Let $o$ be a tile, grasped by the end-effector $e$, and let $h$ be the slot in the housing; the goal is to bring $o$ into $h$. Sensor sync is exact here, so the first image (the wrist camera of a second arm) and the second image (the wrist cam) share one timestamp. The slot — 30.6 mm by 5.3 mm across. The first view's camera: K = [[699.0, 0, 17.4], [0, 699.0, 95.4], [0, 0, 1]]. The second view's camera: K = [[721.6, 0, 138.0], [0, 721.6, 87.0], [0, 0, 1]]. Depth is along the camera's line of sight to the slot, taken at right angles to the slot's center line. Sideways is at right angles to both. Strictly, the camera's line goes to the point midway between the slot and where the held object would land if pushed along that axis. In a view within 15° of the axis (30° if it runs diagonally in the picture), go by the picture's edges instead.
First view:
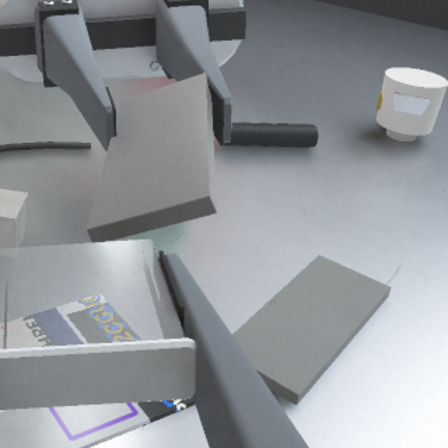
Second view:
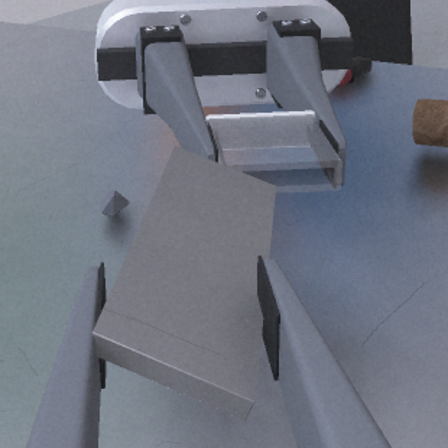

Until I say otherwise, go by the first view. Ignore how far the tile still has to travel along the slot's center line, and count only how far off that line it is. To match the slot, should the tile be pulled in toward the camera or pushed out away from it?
Pushed out
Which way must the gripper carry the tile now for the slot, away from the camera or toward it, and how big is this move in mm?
Away from the camera, 2.5 mm.
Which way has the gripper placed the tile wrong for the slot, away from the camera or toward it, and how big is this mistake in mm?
Toward the camera, 2.5 mm.
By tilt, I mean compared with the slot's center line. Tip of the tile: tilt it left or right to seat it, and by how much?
Right by 13°
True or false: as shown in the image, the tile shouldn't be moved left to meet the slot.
False
